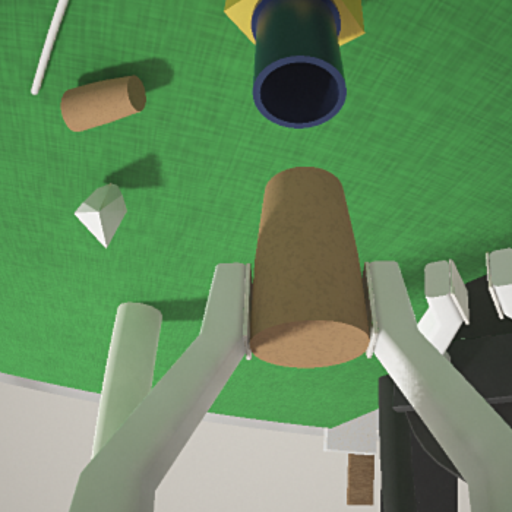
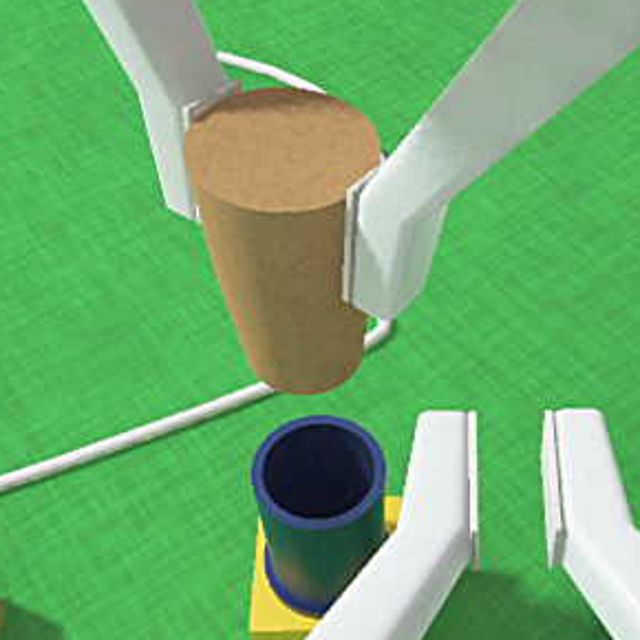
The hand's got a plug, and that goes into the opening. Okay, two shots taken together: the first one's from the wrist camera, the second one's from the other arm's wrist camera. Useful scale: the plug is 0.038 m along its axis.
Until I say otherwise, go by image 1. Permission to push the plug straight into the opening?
Yes. It's lined up and straight, so push it straight in.
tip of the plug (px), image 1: (304, 193)
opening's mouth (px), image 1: (299, 94)
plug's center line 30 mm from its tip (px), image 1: (308, 308)
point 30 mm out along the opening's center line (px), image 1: (303, 169)
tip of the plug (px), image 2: (305, 349)
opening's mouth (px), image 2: (319, 469)
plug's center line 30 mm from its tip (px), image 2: (289, 200)
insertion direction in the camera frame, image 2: [-0.10, 0.53, 0.84]
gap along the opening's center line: 37.6 mm
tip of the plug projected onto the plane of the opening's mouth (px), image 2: (318, 469)
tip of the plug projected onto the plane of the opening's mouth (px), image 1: (299, 94)
